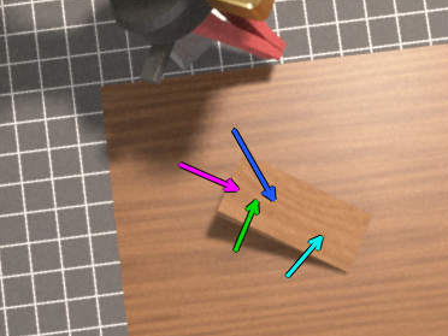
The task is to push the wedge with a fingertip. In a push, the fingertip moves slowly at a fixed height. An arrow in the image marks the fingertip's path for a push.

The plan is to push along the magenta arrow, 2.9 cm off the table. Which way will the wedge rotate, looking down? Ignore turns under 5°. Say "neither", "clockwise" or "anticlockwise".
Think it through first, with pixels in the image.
The push goes from (180, 164) to (236, 188).
In the image, it goes mostly right.
The center of mass is at (277, 206).
The push's line passes through the center of mass.
Pushing right, through the center of mass, slides it with almost no turn.
Answer: neither
